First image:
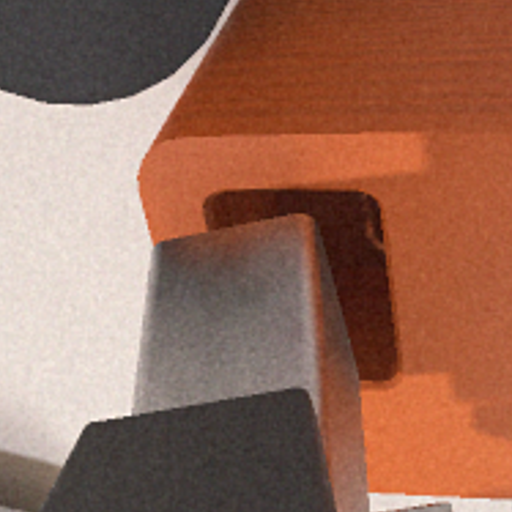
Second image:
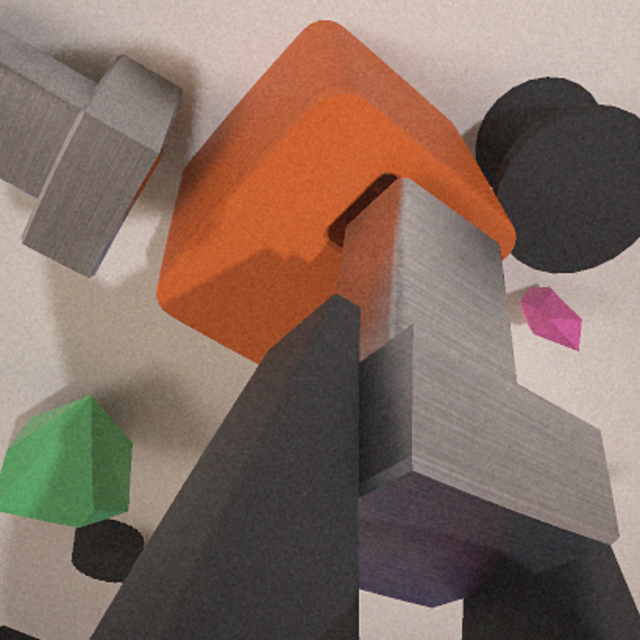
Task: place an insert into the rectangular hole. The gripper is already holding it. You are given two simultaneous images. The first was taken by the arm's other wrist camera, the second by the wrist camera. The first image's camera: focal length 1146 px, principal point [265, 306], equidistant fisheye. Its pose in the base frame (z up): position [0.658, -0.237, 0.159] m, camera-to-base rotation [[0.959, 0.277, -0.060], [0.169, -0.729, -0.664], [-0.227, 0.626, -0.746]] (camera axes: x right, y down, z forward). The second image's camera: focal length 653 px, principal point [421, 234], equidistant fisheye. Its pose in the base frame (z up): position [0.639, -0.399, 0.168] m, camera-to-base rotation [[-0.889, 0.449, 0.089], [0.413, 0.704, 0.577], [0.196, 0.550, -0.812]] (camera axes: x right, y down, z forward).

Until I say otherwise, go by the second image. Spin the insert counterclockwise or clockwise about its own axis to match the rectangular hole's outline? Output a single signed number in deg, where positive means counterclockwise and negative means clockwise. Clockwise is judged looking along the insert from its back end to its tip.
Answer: -4
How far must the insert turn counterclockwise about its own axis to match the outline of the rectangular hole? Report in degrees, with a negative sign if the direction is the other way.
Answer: -4
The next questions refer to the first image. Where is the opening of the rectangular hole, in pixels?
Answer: [307, 295]
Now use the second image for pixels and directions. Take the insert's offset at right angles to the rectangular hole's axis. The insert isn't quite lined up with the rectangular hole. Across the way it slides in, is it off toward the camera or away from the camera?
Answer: toward
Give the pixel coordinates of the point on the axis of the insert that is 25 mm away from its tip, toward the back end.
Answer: [424, 336]
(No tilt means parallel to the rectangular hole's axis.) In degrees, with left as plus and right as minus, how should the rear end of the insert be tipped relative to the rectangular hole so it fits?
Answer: -13°
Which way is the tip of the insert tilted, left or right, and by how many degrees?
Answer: Right, 13 degrees
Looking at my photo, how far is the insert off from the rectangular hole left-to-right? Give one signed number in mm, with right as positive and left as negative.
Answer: +4.0 mm
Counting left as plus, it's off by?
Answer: -4.0 mm
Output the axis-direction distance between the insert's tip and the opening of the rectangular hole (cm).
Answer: 0.48
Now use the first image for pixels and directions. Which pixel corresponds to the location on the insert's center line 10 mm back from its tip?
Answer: [259, 382]
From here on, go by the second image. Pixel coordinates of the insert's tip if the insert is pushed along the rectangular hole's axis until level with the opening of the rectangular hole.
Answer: [419, 226]
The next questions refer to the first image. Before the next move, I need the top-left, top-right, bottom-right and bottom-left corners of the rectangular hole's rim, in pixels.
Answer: [206, 195], [376, 194], [399, 386], [247, 380]
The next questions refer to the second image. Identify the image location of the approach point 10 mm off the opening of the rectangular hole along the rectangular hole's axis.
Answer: [412, 269]
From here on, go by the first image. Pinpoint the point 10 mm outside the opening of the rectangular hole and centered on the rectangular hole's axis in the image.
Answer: [288, 352]
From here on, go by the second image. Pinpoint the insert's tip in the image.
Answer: [423, 239]
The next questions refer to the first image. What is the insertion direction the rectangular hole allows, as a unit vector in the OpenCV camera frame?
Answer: [0.23, -0.63, 0.75]
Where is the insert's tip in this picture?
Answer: [259, 320]
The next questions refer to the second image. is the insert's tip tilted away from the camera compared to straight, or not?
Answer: no
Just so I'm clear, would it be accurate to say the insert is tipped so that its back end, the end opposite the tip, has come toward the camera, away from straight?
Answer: No
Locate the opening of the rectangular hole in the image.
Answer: [403, 240]
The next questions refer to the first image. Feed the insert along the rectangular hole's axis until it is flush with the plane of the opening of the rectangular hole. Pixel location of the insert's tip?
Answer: [269, 294]
